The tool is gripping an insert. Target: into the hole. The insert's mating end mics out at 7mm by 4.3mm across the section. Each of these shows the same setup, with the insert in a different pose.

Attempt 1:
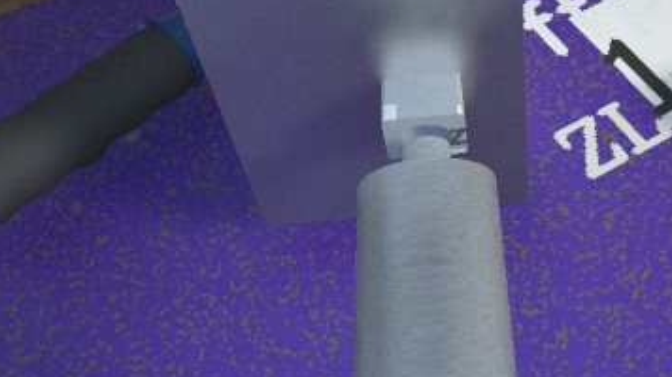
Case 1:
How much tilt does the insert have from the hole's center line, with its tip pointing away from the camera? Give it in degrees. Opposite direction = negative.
0
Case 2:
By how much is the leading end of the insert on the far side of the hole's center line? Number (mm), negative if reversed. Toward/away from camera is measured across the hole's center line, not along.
0.0

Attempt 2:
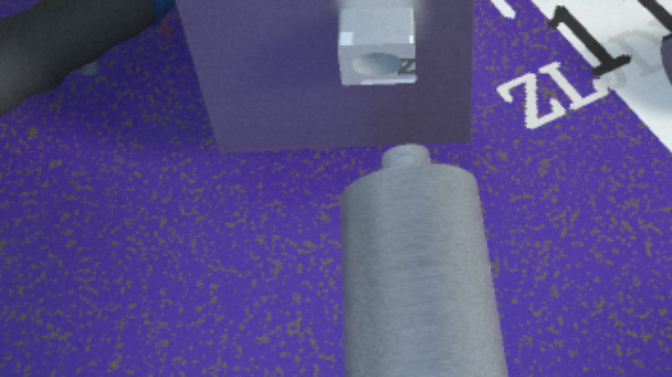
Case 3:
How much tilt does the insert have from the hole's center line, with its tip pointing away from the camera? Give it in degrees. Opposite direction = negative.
3
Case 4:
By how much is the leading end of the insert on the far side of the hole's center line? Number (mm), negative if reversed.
2.0

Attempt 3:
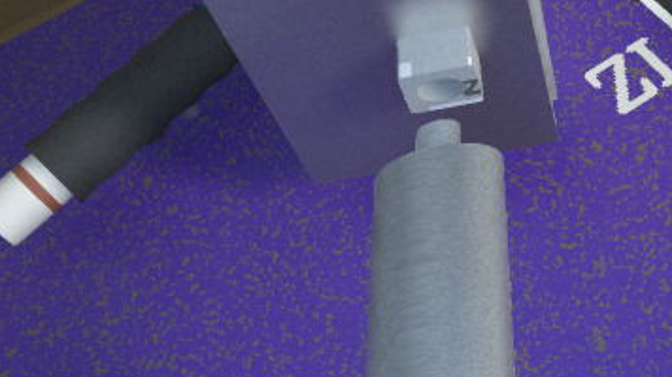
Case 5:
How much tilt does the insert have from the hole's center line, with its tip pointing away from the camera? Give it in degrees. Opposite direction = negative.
-2
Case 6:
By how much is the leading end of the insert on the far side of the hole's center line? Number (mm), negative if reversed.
-5.1

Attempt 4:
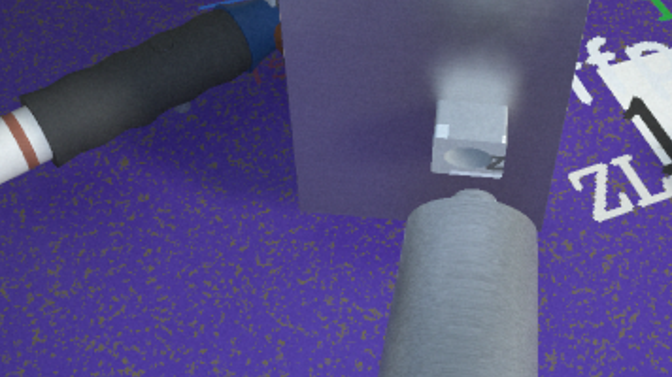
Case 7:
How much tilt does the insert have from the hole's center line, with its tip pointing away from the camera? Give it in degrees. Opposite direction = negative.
15
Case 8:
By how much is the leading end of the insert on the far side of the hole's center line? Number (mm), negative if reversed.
-2.5

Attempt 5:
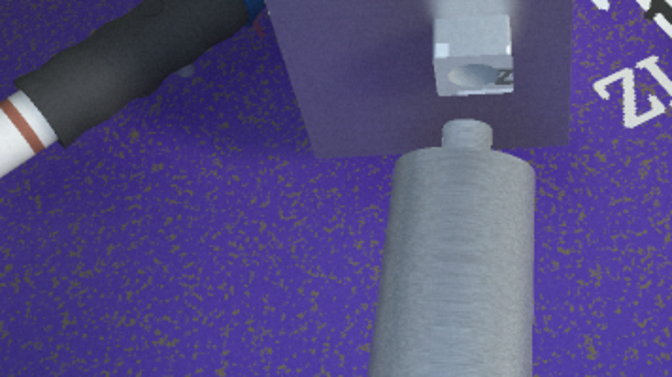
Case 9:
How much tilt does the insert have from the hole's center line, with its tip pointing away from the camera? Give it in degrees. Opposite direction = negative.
-3
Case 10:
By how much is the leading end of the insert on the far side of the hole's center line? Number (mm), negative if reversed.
-2.3

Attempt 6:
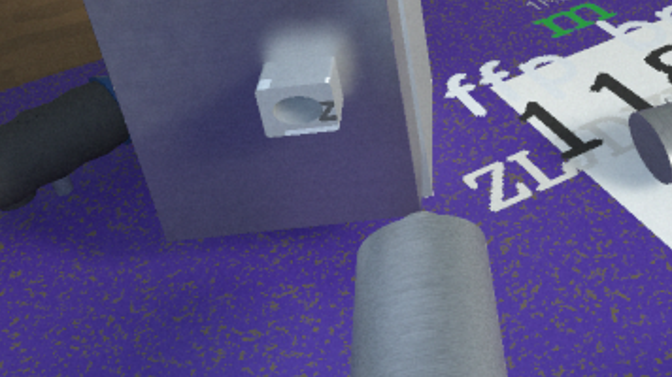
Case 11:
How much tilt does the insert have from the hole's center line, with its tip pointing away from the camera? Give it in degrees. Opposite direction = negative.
7
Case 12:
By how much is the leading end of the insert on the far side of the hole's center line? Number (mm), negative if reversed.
11.1

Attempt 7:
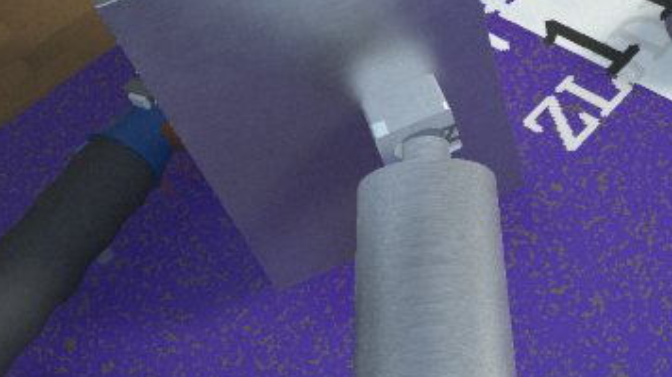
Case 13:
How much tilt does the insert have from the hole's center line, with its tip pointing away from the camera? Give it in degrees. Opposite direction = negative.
-1
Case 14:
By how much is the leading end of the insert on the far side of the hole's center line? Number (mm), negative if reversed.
-1.0
